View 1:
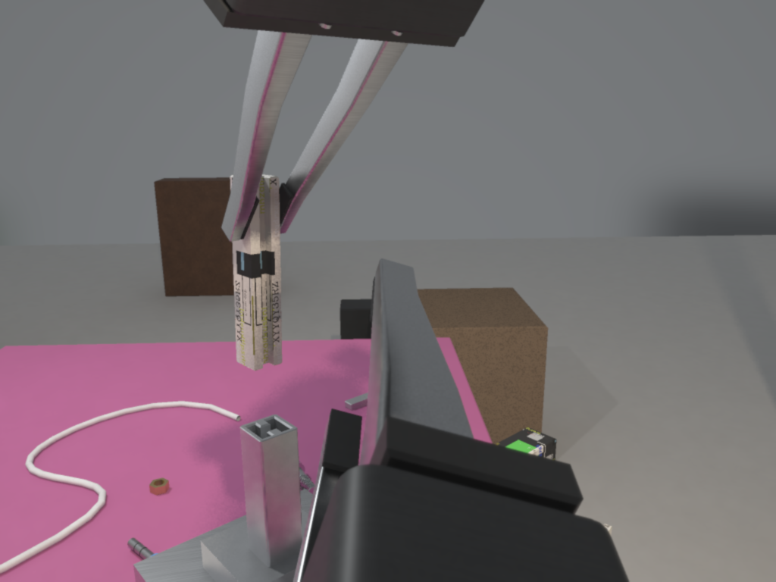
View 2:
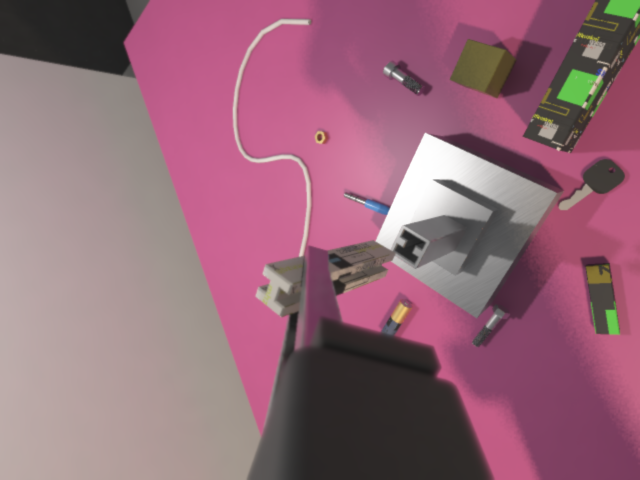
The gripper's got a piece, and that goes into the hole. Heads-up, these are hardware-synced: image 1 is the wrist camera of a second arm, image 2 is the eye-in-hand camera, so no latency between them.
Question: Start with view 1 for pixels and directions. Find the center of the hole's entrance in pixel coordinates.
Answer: (268, 427)
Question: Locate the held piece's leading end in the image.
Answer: (259, 363)
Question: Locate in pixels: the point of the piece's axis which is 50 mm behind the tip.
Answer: (256, 265)
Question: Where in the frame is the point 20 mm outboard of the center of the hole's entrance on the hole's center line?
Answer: (266, 391)
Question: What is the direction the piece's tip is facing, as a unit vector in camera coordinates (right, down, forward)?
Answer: [-0.02, 0.97, 0.24]
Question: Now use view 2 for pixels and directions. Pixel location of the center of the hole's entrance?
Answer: (409, 246)
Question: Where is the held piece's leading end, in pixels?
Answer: (379, 258)
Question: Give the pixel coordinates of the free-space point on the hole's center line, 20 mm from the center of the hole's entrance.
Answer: (395, 251)
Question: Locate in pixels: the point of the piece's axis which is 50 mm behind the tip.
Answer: (332, 272)
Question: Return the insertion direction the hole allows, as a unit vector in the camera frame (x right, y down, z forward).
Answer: [0.61, -0.14, 0.78]
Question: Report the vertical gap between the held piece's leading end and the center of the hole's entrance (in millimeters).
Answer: 35.4 mm
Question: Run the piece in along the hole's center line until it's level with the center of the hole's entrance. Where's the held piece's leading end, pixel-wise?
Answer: (406, 248)
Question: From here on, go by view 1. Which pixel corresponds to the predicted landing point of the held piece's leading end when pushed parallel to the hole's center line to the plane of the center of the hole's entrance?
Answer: (263, 427)
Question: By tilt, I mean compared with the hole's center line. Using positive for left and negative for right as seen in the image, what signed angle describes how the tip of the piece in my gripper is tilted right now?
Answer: 2°
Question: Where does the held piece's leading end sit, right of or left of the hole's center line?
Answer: left
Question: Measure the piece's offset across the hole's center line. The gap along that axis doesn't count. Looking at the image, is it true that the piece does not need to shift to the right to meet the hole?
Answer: No
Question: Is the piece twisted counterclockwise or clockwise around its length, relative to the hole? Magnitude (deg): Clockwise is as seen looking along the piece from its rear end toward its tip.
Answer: counterclockwise, 3°
